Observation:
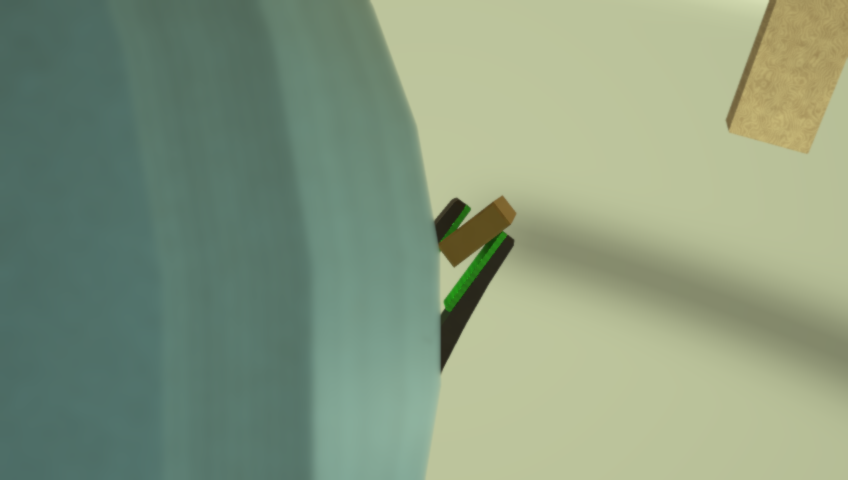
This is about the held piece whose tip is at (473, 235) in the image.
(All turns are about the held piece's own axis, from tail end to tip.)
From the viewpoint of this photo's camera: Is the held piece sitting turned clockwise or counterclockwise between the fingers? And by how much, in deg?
Clockwise, 15.4 deg

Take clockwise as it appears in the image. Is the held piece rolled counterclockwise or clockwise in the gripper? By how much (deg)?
Clockwise, 15.4 deg

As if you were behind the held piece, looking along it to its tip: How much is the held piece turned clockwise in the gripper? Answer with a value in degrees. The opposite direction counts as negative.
-15.4
